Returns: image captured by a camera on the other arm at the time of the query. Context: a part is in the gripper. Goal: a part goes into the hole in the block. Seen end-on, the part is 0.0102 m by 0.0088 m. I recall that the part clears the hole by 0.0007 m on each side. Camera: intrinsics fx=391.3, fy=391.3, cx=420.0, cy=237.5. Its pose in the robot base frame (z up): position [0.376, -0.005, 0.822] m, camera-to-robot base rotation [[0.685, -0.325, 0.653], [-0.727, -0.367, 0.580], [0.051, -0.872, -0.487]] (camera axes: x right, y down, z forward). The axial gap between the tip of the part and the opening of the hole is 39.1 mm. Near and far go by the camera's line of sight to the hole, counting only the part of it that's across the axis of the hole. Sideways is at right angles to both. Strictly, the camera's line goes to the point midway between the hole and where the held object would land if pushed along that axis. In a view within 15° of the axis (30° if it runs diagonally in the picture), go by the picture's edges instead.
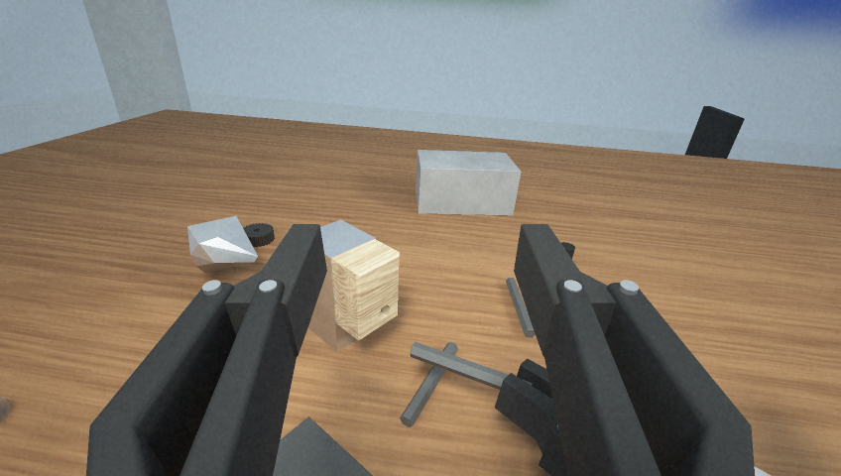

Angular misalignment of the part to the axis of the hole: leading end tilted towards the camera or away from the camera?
Towards
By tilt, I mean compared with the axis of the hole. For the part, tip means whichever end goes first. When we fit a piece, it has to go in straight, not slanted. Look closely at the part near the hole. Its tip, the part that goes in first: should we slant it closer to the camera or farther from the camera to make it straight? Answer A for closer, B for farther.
B
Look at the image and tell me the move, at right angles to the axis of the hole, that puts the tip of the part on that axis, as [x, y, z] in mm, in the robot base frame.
[11.8, 0.3, 0.6]
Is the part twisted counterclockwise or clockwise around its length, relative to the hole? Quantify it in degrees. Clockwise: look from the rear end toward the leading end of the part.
Unclear from this view: somewhere between 18 deg clockwise and 12 deg counterclockwise. I'd look again from closer, or from another side.
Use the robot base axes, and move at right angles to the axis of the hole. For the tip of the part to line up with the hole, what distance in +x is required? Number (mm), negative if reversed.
11.8
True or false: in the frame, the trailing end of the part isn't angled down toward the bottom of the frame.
True
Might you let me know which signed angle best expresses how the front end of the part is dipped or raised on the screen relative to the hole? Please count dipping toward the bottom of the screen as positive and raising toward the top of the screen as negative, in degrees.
+14°
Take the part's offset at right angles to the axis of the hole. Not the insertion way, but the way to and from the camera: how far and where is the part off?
6.8 mm too close to the camera
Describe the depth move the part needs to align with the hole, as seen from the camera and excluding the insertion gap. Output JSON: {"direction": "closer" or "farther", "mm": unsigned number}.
{"direction": "farther", "mm": 6.8}
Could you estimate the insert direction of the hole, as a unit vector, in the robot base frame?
[-0.02, 1.00, 0.00]
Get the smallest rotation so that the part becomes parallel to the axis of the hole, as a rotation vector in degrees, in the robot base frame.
[-2, 0, -20]
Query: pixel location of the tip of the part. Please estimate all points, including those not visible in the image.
[412, 349]
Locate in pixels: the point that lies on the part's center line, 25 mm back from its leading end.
[448, 362]
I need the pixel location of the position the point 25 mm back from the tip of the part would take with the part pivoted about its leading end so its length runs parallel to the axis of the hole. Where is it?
[442, 370]
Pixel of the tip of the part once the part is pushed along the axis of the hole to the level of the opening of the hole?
[372, 320]
